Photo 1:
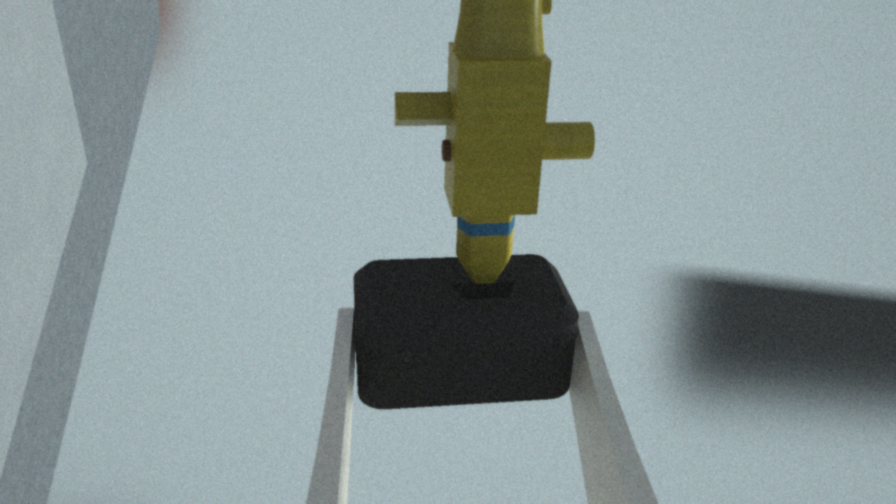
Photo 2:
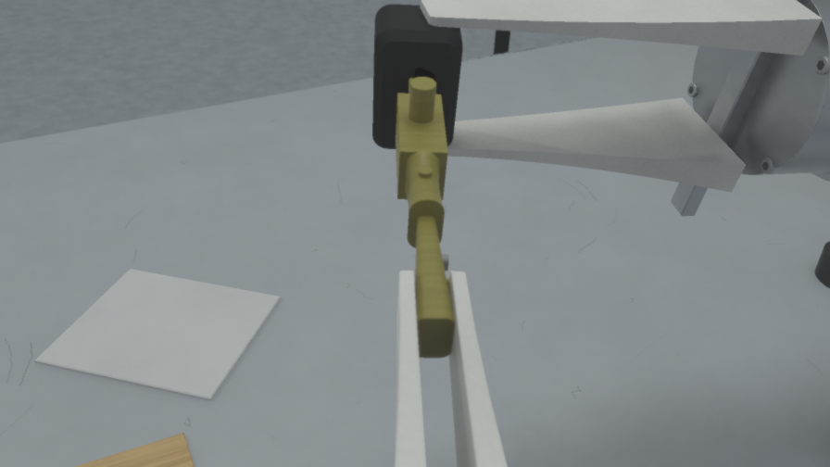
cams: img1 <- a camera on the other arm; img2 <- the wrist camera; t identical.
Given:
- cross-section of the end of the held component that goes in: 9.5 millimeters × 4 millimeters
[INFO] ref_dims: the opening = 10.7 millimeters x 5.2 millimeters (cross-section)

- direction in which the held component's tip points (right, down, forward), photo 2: [-0.04, -0.67, 0.74]
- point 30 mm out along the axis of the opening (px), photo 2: (429, 154)
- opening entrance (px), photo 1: (484, 288)
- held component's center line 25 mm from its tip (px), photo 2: (419, 141)

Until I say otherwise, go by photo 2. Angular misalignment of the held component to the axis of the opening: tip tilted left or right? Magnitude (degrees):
1° left
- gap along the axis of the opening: 0.2 mm
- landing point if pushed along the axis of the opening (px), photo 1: (484, 281)

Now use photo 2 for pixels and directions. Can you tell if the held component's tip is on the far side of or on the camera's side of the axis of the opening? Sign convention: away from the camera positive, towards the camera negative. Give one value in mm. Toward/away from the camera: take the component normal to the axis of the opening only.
-0.6
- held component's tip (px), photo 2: (415, 86)
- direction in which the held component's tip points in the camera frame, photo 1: [-0.03, 0.87, 0.49]
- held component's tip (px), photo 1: (484, 280)
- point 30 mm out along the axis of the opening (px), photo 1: (495, 113)

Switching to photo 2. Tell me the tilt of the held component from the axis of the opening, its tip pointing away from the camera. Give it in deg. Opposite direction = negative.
0

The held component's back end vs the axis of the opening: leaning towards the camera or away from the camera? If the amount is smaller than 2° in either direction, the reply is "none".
none
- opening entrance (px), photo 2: (424, 87)
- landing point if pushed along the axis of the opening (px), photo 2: (415, 85)
